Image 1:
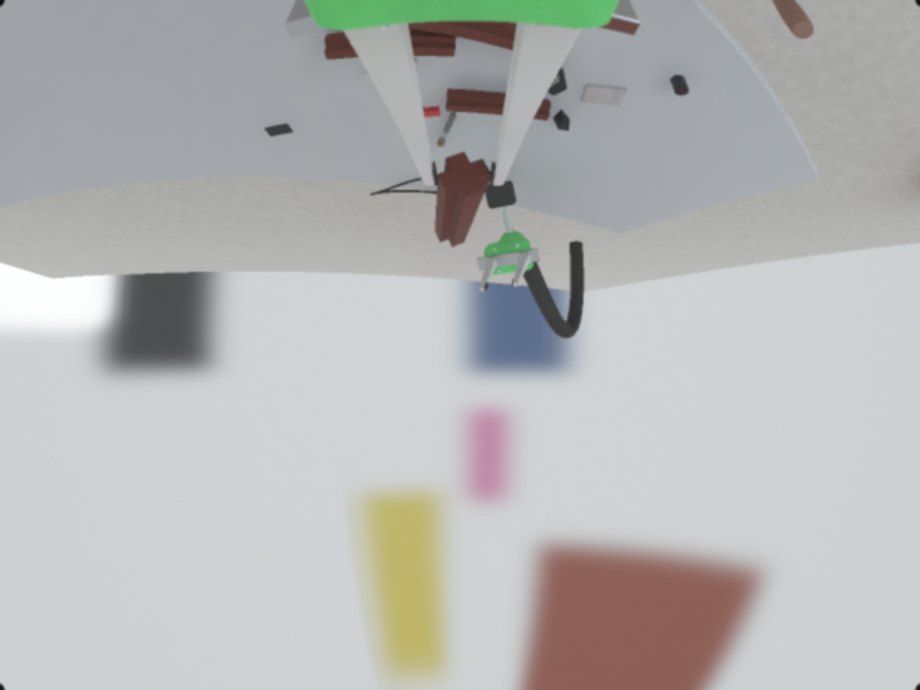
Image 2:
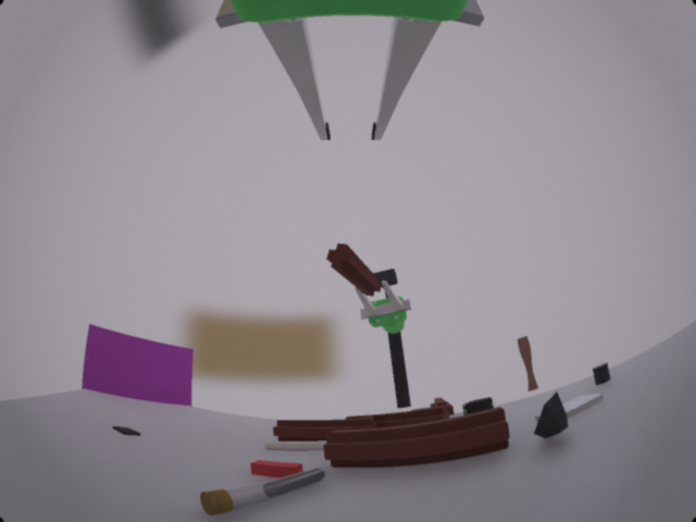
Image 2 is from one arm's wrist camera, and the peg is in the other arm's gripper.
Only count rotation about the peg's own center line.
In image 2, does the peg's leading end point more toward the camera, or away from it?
Toward

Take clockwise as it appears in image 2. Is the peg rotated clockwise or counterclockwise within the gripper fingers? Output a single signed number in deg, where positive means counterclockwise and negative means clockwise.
-23

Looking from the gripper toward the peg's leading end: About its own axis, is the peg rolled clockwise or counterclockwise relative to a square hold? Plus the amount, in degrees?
23° counterclockwise

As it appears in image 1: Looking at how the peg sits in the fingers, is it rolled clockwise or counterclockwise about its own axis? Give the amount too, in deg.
23° counterclockwise

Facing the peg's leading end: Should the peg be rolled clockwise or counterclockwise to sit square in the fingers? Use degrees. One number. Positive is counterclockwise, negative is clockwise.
23
